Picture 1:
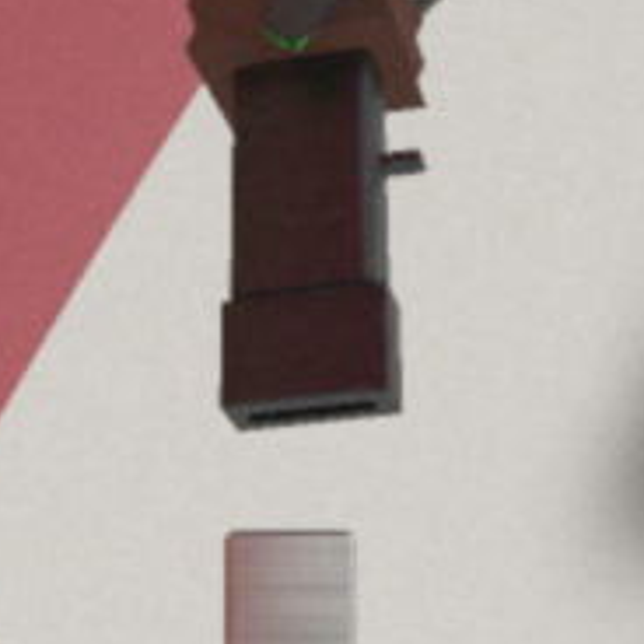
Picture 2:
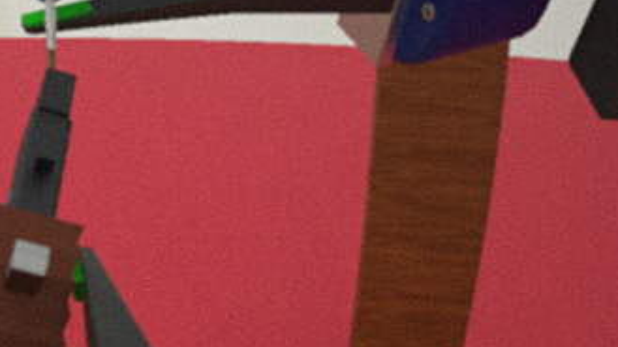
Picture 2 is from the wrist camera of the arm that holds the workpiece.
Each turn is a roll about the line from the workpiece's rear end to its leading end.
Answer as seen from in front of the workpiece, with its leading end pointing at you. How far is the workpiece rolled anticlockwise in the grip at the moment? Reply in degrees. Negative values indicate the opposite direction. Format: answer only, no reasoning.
13.8
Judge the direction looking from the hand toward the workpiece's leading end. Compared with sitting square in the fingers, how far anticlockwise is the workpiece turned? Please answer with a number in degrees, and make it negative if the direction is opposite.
-13.8
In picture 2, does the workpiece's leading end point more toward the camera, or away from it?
away
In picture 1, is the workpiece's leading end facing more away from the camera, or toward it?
toward
